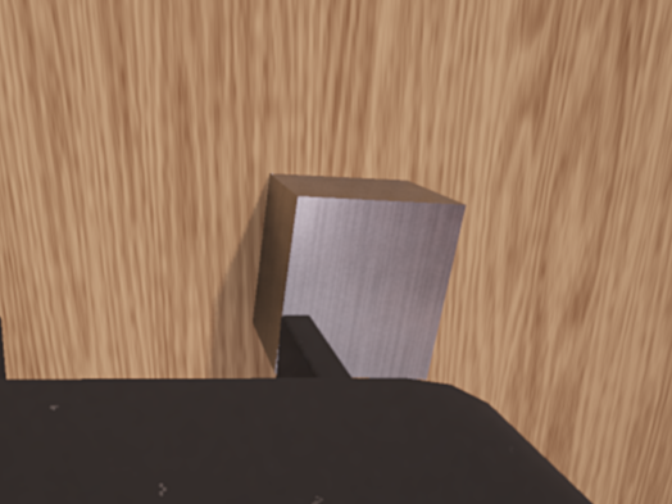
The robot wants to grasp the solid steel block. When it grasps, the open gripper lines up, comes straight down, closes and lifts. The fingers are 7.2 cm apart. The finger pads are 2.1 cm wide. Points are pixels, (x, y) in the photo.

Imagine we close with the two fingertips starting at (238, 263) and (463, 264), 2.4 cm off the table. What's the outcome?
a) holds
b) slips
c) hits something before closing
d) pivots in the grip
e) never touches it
a
